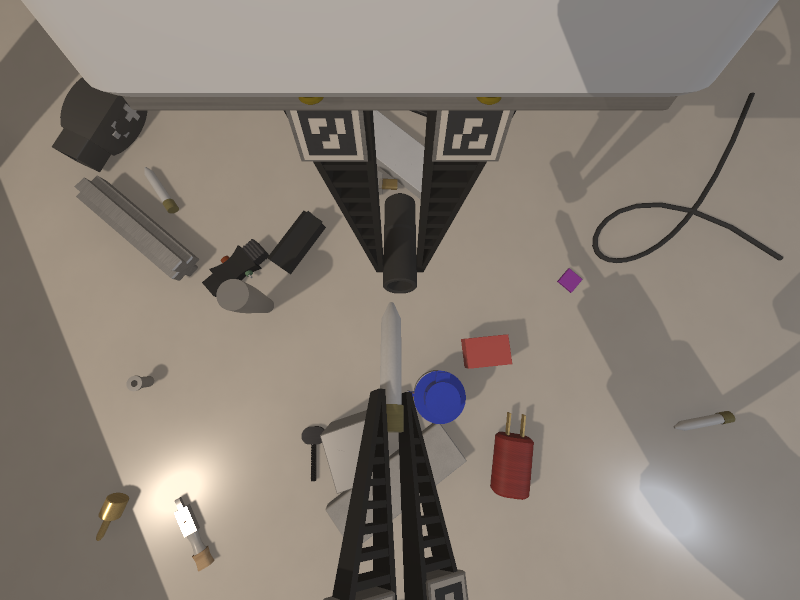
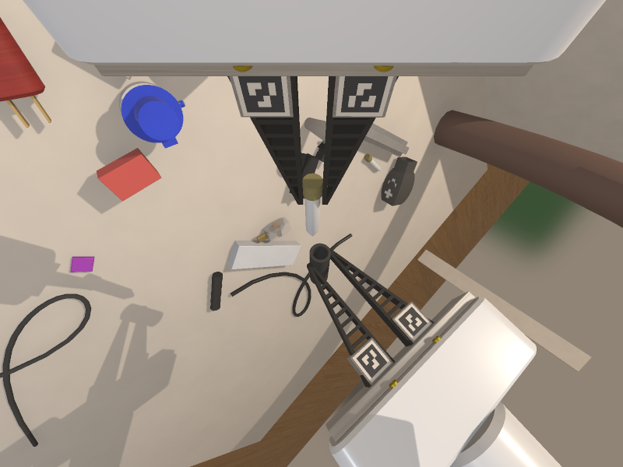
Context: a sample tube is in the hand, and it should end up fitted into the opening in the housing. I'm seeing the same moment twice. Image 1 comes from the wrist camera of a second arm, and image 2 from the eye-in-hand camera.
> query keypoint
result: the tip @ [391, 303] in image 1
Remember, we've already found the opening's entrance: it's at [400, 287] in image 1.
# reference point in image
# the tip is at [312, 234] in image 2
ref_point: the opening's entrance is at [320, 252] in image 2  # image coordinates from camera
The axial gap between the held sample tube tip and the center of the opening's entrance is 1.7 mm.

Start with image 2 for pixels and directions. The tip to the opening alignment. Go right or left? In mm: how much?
5.2 mm right
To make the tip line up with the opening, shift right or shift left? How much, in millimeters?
5.2 mm right
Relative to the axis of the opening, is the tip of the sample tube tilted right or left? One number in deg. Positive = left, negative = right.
0
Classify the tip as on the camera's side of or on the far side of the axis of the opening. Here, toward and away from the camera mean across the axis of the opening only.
far side
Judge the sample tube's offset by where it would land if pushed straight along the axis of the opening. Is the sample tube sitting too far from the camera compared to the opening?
Yes
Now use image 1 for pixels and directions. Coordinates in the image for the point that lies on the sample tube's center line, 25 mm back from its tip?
[390, 360]
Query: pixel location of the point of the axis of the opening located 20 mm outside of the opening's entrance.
[400, 335]
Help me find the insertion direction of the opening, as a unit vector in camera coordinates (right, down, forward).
[0.00, -0.92, 0.40]
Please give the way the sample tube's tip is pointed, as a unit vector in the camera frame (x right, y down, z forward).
[0.00, -0.92, 0.40]
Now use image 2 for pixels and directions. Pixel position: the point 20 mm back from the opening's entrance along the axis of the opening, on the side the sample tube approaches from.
[321, 236]
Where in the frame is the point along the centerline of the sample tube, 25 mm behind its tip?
[312, 212]
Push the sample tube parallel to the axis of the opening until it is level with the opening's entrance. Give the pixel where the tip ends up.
[312, 236]
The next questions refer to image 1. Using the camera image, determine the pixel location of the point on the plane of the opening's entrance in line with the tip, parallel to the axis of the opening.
[391, 299]
